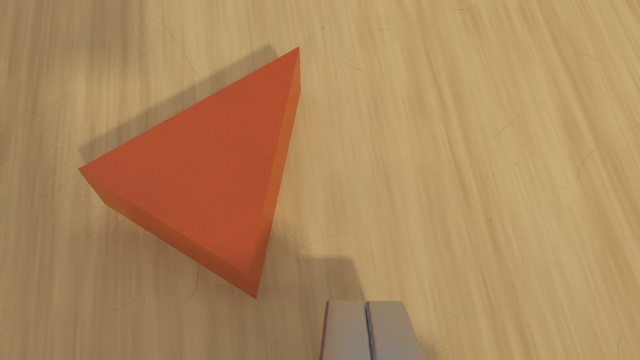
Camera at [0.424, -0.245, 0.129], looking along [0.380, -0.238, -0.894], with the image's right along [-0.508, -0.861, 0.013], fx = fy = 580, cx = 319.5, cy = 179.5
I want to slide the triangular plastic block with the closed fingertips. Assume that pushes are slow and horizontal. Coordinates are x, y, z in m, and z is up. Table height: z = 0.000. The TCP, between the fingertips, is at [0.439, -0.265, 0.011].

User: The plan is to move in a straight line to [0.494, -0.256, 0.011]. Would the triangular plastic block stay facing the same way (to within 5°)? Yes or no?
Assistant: No

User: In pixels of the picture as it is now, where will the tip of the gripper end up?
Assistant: [201, 153]
